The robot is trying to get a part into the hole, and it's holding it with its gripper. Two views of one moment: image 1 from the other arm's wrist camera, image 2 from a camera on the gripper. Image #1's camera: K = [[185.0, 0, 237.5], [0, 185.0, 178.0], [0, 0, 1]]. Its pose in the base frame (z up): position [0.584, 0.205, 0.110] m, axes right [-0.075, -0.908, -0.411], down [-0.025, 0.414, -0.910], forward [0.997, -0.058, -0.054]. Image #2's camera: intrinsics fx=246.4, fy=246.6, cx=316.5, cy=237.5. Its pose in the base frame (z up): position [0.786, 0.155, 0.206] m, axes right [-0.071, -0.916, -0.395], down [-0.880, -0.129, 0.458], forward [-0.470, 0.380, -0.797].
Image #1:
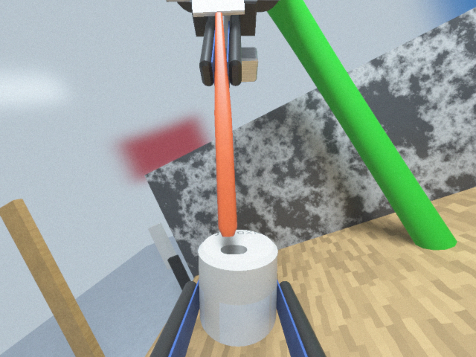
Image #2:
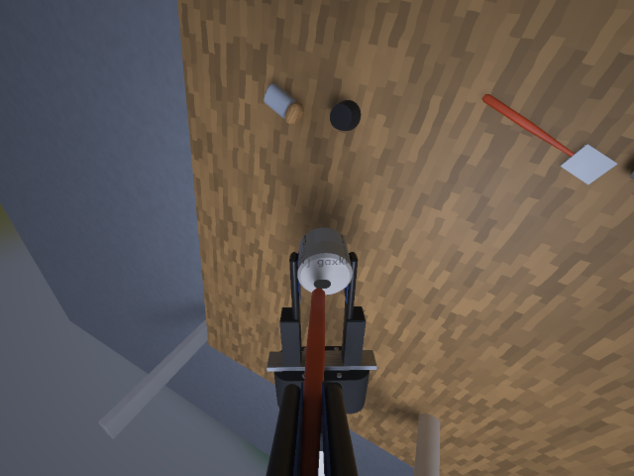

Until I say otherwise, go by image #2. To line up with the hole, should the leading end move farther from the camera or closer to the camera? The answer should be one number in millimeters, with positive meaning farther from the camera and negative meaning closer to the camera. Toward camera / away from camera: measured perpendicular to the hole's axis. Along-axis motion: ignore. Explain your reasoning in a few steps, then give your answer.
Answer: Image #2: leading end at (318,290), hole at (322,284)
Image #1: leading end at (228,236), hole at (233,249)
Let g be the gap along the axis, d the offset away from image #2's camera, and s the offset to the right in image #2
s ≈ -2.7 mm
In image #2 it looks 4.1 mm out along the axis: 0.69 g + 0.73 d + 0.01 s = 4.1
In image #1 it looks 5.8 mm out along the axis: 0.89 g - 0.46 d + 0.01 s = 5.8
Solving: g = 6.4 mm, d = -0.4 mm
So: 0.4

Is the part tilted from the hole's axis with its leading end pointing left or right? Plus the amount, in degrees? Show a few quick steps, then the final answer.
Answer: Leading end at (318,290)
50 mm back along its center line: (316,338)
If it were straight, that would be at (321,356)
The difference has a component of 3.8 px left
At about 1.89 px/mm, that's 3.8 / 1.89 = 2.0 mm
Its back end leans asin(2.0 / 50) = 2° that way, so its leading end points right
So: Right, 2°

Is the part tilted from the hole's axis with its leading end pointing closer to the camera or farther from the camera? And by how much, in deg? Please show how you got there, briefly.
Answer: Leading end at (318,290)
50 mm back along its center line: (316,338)
If it were straight, that would be at (321,356)
The difference has a component of 15.2 px closer to the camera
At about 1.14 px/mm, that's 15.2 / 1.14 = 13.3 mm
Its back end leans asin(13.3 / 50) = 15° that way, so its leading end points farther from the camera
So: Farther, 15°

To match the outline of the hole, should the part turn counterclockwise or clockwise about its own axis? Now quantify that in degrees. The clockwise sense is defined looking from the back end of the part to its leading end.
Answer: 0°
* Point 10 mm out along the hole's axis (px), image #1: (233,229)
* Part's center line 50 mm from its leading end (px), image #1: (223,136)
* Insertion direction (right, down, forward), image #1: [0.00, 0.99, 0.11]
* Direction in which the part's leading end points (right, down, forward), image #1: [0.05, 0.99, -0.16]
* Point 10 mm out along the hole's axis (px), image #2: (322,294)
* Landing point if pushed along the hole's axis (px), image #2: (318,283)
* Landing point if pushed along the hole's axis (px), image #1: (228,249)

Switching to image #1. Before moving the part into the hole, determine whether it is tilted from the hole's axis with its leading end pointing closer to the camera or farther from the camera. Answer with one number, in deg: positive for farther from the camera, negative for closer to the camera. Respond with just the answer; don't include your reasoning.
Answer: -16

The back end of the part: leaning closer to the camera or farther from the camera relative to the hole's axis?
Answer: Farther
